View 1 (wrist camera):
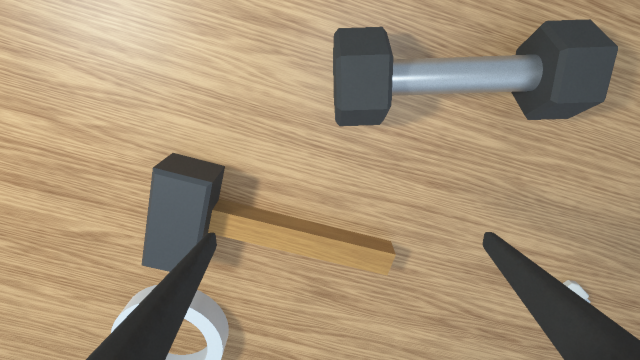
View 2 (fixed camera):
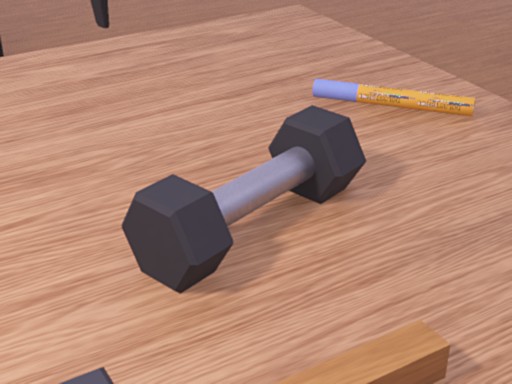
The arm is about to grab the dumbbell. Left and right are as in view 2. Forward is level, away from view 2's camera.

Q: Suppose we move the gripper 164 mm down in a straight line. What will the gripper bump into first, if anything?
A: Nothing
